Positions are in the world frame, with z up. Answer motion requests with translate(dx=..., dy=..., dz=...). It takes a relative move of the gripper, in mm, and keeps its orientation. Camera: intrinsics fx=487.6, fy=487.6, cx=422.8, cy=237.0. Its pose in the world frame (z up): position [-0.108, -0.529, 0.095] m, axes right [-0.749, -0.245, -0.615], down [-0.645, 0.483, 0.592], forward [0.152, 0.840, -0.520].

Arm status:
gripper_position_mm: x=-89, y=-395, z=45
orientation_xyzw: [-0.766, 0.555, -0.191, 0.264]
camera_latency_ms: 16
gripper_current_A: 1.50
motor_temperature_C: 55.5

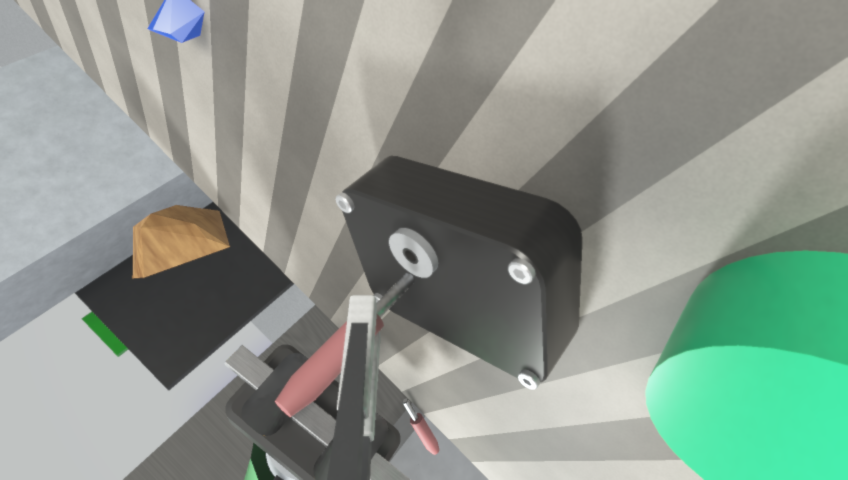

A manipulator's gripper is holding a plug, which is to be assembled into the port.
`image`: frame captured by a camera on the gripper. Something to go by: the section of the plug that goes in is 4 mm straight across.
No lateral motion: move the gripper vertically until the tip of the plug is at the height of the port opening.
translate(dx=0, dy=0, dz=-2)
